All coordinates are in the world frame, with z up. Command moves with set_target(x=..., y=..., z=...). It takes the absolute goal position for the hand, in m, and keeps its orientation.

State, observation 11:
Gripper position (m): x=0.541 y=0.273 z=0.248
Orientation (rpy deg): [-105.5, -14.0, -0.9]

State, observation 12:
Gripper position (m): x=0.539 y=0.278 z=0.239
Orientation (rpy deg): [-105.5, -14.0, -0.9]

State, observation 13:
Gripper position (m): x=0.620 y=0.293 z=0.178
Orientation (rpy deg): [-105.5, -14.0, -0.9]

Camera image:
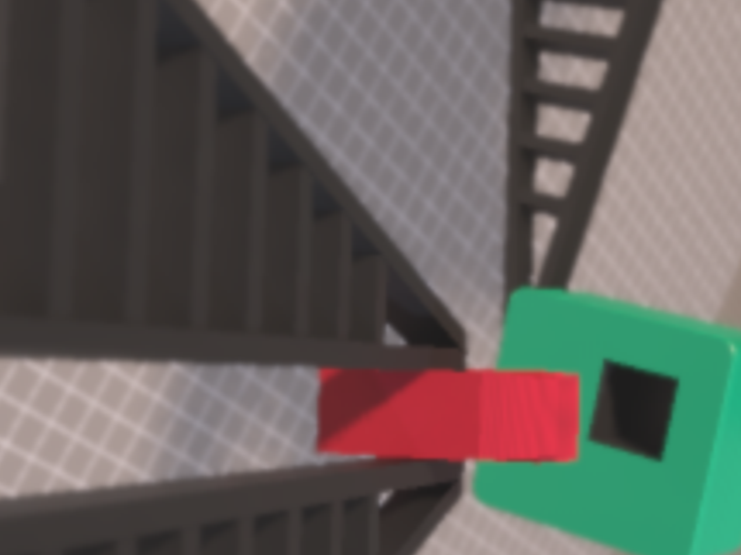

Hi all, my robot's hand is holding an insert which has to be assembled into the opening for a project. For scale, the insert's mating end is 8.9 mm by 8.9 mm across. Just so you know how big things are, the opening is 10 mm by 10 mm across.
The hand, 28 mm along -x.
set_target(x=0.592, y=0.293, z=0.178)
